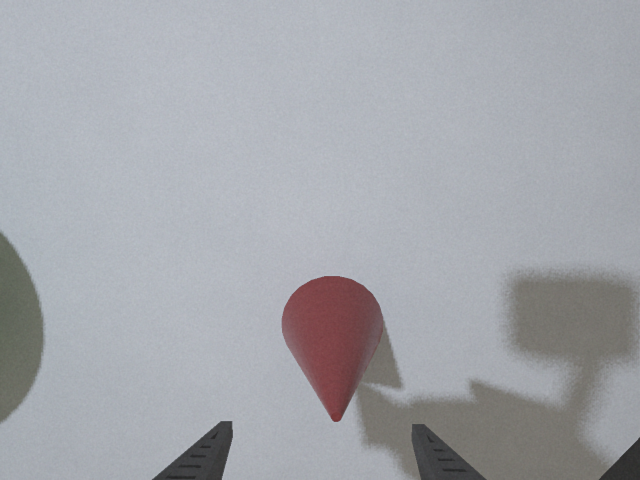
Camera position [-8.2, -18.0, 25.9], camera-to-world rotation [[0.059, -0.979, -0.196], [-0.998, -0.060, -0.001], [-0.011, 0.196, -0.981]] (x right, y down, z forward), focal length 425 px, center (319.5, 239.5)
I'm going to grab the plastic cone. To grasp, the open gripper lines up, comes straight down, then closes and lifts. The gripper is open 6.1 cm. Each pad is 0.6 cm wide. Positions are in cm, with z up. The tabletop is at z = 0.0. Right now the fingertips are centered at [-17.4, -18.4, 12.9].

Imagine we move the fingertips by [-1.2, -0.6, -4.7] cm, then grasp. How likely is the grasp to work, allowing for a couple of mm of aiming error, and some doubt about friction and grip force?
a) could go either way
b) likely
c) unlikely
a

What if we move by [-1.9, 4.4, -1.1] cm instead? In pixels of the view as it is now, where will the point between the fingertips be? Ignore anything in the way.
[200, 451]

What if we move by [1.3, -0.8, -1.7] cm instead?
[346, 371]

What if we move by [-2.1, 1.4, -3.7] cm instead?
[288, 417]

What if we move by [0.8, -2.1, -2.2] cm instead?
[377, 380]

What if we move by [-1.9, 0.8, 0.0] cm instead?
[296, 478]

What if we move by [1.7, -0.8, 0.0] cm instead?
[349, 387]

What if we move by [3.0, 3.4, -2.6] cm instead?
[240, 313]

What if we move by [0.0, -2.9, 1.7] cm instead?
[416, 471]
